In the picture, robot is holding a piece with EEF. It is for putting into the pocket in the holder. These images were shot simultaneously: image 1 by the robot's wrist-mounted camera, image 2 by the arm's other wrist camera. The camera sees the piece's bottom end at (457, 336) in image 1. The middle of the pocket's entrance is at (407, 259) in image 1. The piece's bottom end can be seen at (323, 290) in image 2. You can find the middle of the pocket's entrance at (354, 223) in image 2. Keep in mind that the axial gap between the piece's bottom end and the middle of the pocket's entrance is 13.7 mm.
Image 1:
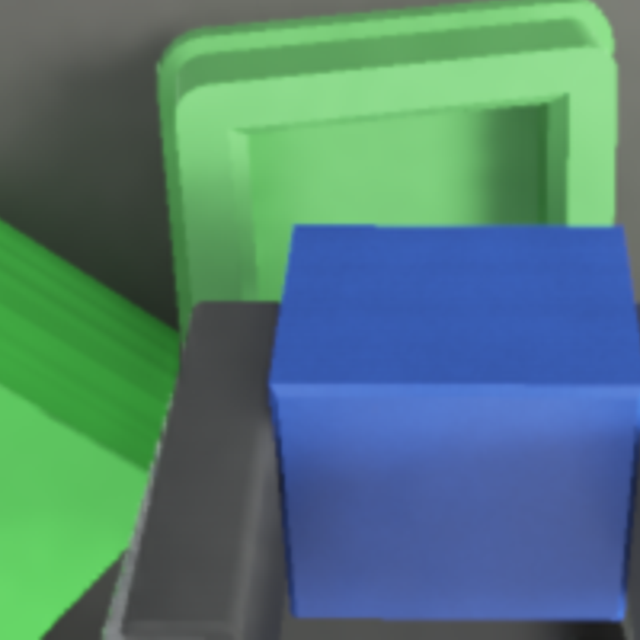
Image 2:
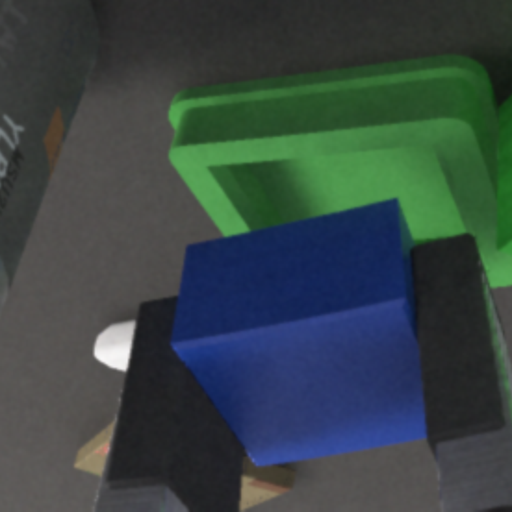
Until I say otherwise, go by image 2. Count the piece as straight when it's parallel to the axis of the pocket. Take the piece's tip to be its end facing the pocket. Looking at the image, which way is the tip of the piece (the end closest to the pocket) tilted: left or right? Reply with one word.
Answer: left
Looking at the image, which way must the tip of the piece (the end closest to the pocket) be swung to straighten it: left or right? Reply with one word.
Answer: right
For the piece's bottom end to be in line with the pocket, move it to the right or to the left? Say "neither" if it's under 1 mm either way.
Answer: Right
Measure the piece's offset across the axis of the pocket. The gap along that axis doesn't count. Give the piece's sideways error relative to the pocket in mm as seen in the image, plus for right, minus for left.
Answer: -3.5 mm
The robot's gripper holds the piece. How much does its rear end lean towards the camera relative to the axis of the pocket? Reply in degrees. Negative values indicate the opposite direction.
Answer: 14
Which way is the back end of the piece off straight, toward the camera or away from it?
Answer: Toward the camera, by 14°.
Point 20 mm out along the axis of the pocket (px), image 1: (438, 368)
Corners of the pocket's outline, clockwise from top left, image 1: (248, 143), (552, 110), (550, 363), (267, 403)
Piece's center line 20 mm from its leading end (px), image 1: (457, 499)
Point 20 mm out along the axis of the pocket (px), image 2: (340, 327)
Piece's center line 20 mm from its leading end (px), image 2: (323, 387)
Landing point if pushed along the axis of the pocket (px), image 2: (334, 221)
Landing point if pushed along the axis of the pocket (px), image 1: (435, 264)
